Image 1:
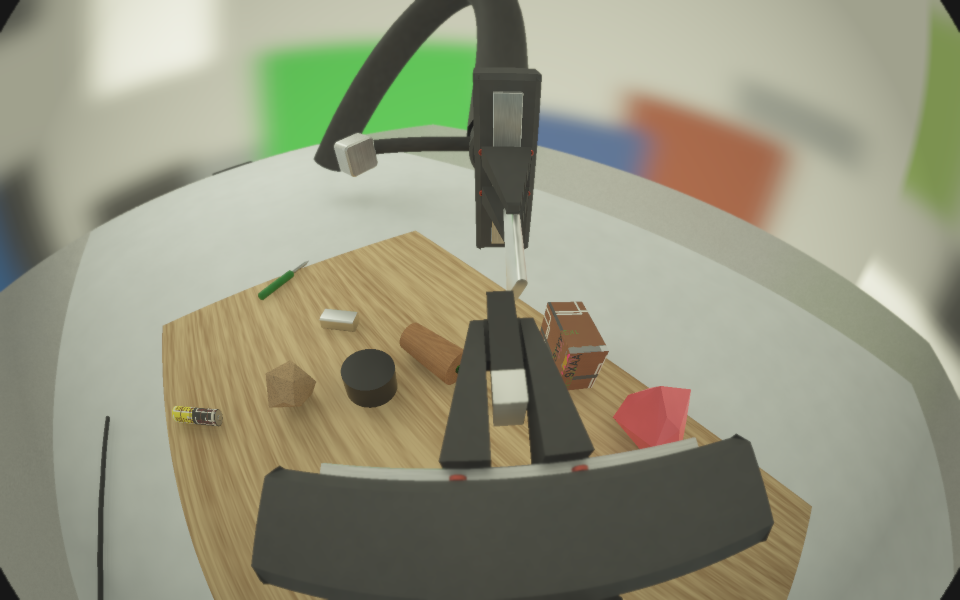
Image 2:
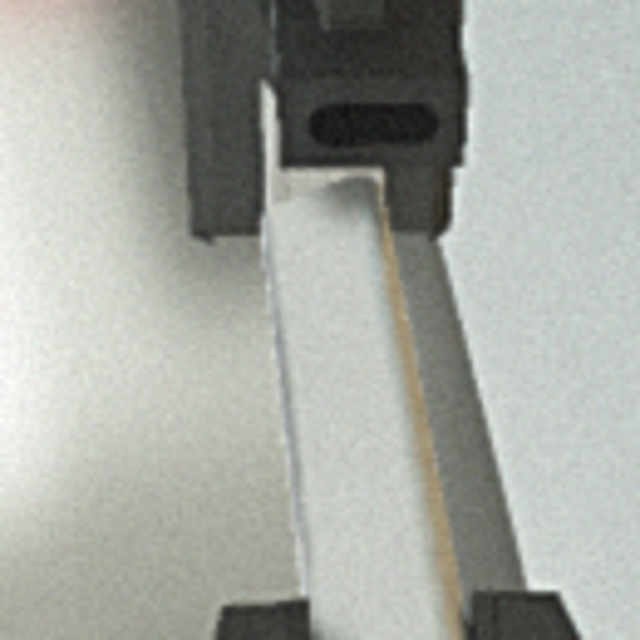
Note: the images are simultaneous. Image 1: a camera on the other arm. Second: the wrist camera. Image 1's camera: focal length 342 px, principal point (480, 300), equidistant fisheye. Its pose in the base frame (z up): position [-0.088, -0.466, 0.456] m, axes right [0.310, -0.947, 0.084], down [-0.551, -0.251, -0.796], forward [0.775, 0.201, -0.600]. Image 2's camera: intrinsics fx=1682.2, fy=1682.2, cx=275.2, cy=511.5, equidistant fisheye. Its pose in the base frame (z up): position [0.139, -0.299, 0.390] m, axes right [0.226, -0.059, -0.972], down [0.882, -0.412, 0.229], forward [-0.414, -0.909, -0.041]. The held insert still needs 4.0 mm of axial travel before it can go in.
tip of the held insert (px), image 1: (517, 290)
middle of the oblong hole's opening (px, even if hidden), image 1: (499, 307)
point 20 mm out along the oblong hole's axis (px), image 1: (496, 276)
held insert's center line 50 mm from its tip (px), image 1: (512, 230)
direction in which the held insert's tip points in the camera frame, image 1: [-0.03, 0.69, -0.72]
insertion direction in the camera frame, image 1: [0.04, 0.73, -0.69]
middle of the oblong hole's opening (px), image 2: (373, 124)
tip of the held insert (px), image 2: (320, 207)
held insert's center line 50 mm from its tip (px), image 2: (374, 559)
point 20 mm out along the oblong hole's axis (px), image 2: (388, 230)
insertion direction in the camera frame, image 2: [-0.03, -0.70, 0.71]
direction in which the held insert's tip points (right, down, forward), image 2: [-0.08, -0.75, 0.66]
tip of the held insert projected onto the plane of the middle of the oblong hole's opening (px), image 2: (318, 187)
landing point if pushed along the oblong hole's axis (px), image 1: (518, 297)
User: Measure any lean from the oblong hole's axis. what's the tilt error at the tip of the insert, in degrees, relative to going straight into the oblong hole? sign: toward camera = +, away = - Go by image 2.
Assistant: +4.0°
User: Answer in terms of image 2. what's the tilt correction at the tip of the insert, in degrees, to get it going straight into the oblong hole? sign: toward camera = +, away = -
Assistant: -4.0°
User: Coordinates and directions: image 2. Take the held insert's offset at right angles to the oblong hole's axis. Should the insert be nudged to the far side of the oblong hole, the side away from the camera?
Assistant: No
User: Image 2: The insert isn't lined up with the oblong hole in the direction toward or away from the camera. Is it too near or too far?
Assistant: Too far
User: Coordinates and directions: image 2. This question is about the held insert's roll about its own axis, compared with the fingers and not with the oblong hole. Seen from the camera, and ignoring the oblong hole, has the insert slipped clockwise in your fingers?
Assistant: No
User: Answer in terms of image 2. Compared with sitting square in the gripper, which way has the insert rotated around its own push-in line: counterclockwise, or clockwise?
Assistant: It has rotated counterclockwise, by 23.0 degrees.
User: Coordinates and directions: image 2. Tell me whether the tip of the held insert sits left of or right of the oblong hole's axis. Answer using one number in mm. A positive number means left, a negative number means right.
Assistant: +7
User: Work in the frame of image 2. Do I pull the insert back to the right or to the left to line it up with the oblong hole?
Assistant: right
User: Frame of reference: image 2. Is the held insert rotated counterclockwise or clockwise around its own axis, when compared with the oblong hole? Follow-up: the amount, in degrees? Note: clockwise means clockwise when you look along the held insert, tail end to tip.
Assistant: counterclockwise, 24.4 deg
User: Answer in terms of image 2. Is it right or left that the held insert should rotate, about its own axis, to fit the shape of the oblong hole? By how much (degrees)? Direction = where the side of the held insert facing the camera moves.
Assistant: right, 24.4 deg
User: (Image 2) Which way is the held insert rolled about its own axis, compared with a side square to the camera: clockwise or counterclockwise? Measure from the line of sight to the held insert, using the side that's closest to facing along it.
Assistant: counterclockwise
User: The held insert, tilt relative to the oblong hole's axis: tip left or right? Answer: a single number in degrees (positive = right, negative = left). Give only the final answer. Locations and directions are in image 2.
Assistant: -2.5
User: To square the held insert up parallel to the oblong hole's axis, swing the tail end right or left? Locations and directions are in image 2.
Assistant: left
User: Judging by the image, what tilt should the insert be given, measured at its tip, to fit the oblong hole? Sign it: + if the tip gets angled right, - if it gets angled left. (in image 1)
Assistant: 3.4°
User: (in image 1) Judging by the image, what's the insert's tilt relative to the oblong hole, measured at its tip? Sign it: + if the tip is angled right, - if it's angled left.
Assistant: -3.4°
